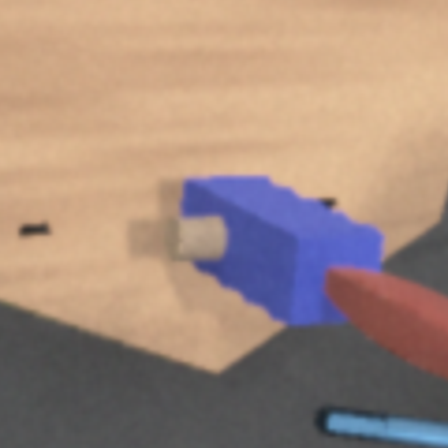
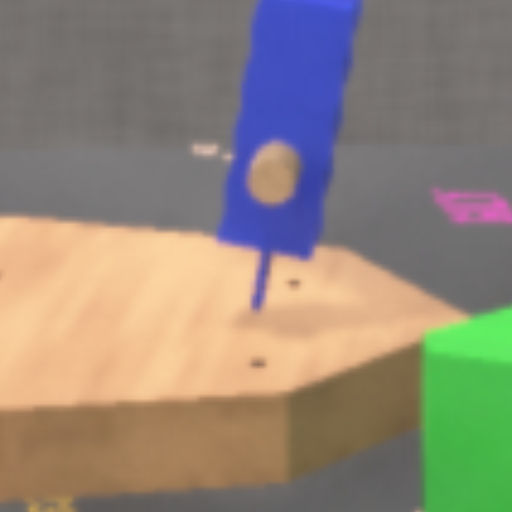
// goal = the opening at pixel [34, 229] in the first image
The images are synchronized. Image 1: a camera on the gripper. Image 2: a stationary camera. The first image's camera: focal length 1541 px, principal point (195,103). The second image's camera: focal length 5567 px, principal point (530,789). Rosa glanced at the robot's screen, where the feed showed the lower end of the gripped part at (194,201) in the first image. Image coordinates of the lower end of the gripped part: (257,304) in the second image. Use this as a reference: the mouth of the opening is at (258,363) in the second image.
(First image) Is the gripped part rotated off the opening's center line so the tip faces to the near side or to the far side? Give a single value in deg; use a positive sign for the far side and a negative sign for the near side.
7
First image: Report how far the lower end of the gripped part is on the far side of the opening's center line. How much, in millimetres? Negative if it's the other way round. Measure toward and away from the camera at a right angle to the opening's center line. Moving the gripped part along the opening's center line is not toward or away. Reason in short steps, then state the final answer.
The first image: tip at (194,201), opening at (34,229)
The second image: tip at (257,304), opening at (258,363)
Let g be the gap along the axis, d the offset away from the first image's camera, and s the offset downward in the first image
s ≈ -5.5 mm
In the first image it looks 18.7 mm out along the axis: 0.49 g + 0.87 d + 0.03 s = 18.7
In the second image it looks 6.0 mm out along the axis: 0.98 g + 0.19 d - 0.05 s = 6.0
Solving: g = 1.8 mm, d = 20.6 mm
Answer: 20.6
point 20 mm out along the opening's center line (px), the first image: (128,243)
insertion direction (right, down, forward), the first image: [-0.57, 0.00, 0.82]
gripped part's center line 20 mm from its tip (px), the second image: (289,119)
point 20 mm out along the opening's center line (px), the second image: (258,161)
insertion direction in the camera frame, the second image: [-0.01, 0.96, 0.27]
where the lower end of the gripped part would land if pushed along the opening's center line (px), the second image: (257,322)
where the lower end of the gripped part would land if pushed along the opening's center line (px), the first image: (185,200)
